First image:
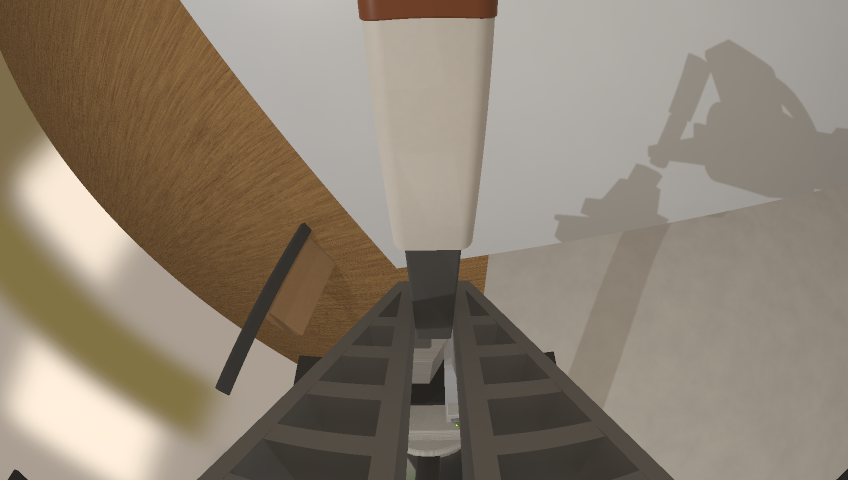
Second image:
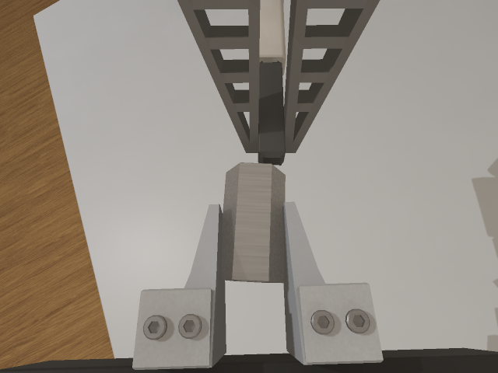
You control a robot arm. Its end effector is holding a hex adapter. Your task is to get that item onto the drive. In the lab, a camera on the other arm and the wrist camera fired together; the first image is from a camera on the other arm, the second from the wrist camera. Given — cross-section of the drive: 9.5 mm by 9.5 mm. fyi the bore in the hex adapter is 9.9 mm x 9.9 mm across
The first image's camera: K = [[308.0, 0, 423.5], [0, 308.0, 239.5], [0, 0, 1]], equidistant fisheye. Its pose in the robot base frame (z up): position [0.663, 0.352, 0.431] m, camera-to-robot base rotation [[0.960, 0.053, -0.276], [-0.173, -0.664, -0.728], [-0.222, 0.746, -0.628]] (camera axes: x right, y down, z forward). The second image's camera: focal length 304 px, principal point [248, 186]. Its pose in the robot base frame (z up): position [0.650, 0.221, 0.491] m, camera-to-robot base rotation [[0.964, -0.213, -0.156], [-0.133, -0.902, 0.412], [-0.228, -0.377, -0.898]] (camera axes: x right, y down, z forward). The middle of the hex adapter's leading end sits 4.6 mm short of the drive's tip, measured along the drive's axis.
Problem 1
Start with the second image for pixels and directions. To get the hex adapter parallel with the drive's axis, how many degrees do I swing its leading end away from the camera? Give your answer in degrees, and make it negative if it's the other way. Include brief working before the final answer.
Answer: Leading end at [255, 172]
30 mm back along its center line: [251, 259]
If it were straight, that would be at [255, 259]
The difference has a component of 0.7 px away from the camera
At about 0.48 px/mm, that's 0.7 / 0.48 = 1.5 mm
Its tail end leans asin(1.5 / 30) = 3° that way, so its leading end points towards the camera
So: 3
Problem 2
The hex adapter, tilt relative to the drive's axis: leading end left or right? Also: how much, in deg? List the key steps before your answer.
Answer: Leading end at [255, 172]
30 mm back along its center line: [251, 259]
If it were straight, that would be at [255, 259]
The difference has a component of 4.1 px left
At about 3.13 px/mm, that's 4.1 / 3.13 = 1.3 mm
Its tail end leans asin(1.3 / 30) = 2° that way, so its leading end points right
So: right, 2°
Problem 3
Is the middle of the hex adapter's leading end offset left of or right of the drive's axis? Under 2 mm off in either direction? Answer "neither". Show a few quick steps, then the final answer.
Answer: Leading end at [255, 172], drive at [271, 161]
Gap along the axis ≈ 4.6 mm
Pushed straight on, it lands at [255, 161]
Its miss has a component of 15.8 px left
Scale that way ≈ 2.79 px/mm
Offset = 15.8 / 2.79 = 5.7 mm
So: left
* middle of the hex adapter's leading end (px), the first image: [414, 332]
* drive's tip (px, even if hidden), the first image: [433, 325]
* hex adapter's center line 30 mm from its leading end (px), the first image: [416, 358]
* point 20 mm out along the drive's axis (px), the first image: [434, 348]
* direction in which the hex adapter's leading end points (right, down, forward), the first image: [0.01, -0.60, -0.80]
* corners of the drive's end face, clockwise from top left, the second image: [260, 156], [283, 156], [281, 166], [260, 166]
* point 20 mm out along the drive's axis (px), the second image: [272, 215]
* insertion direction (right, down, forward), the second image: [0.01, -0.93, 0.37]
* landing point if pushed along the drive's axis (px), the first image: [414, 326]
